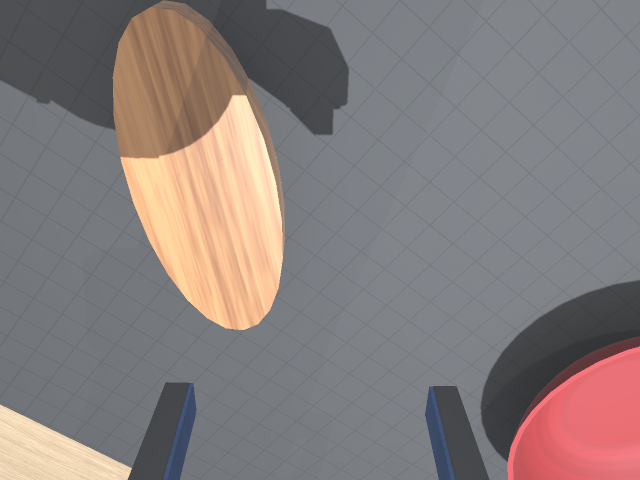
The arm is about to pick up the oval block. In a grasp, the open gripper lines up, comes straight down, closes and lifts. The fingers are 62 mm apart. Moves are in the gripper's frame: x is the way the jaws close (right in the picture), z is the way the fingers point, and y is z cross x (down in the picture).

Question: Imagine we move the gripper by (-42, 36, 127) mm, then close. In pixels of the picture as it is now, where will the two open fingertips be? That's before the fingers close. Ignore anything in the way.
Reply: (164, 260) and (290, 262)

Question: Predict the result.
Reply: It's held firmly, and lifts cleanly.

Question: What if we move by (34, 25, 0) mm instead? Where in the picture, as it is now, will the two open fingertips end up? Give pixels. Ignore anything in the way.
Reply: (321, 462) and (534, 465)

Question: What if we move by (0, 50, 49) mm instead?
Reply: (230, 398) and (391, 400)

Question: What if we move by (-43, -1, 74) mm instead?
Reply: (117, 249) and (282, 252)

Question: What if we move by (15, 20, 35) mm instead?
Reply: (264, 365) and (447, 367)

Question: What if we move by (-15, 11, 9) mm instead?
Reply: (153, 401) and (367, 404)
